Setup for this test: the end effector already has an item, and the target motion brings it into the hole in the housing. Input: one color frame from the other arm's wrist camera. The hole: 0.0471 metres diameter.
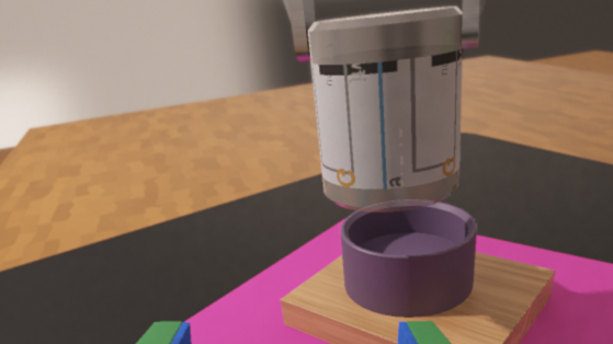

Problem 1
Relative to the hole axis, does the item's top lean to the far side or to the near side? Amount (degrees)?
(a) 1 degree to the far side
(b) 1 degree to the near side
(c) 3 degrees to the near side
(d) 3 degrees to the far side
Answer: d
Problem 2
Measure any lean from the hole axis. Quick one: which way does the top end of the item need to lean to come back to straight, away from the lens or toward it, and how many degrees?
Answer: Toward the lens, 3°
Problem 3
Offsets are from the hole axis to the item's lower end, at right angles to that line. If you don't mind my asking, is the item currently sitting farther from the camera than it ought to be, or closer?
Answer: closer
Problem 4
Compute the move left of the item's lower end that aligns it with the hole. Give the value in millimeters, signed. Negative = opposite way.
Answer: -5.8
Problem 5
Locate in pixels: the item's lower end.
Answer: (390, 190)
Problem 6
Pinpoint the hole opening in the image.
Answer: (407, 224)
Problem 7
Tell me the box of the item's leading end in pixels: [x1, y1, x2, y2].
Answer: [330, 172, 452, 212]
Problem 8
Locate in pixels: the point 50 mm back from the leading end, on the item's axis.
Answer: (384, 28)
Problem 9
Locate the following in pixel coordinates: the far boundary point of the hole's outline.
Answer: (406, 202)
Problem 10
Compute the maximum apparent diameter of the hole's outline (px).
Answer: 121 px
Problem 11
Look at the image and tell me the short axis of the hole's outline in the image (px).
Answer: 51 px
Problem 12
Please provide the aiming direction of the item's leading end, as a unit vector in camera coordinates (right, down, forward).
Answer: [0.10, 0.88, 0.46]
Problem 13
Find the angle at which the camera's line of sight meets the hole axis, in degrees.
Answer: 65 degrees
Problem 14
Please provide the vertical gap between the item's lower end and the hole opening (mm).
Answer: 23.0 mm
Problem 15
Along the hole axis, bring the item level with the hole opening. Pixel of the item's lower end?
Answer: (391, 249)
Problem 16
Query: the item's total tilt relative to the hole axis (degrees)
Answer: 3 degrees
